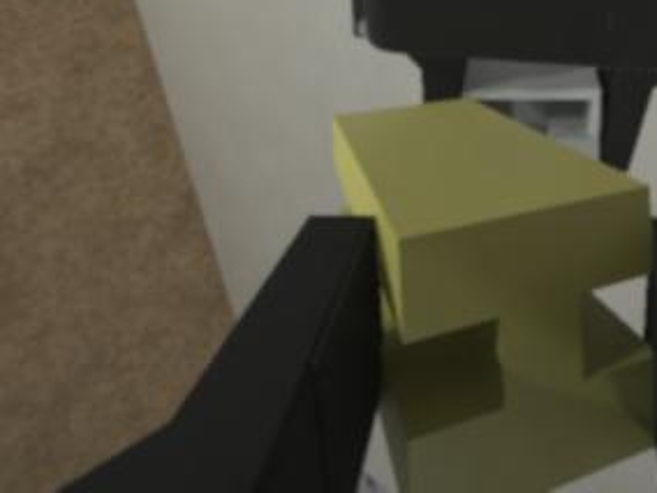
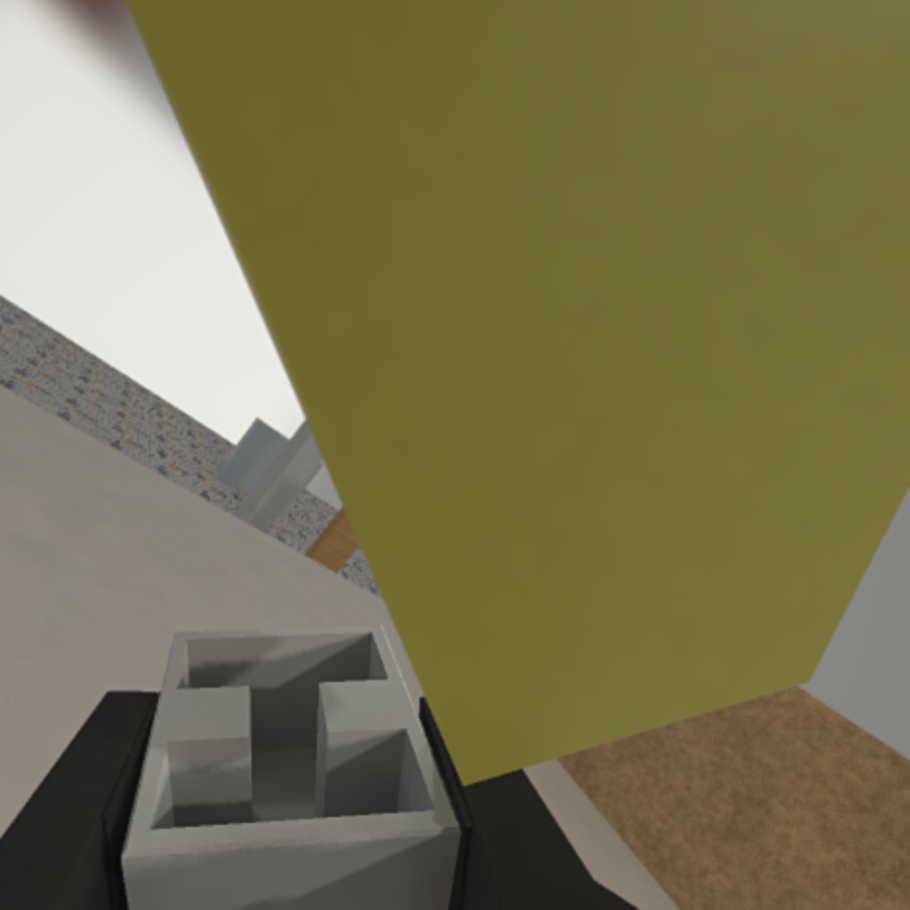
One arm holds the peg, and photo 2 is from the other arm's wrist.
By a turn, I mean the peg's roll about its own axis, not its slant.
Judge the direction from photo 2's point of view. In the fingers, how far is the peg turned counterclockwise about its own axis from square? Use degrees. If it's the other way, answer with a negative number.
4

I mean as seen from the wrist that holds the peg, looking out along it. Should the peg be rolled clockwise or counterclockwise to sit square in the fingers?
clockwise

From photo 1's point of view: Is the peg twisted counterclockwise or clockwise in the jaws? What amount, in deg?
counterclockwise, 4°

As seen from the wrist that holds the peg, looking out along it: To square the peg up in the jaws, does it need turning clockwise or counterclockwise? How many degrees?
clockwise, 4°
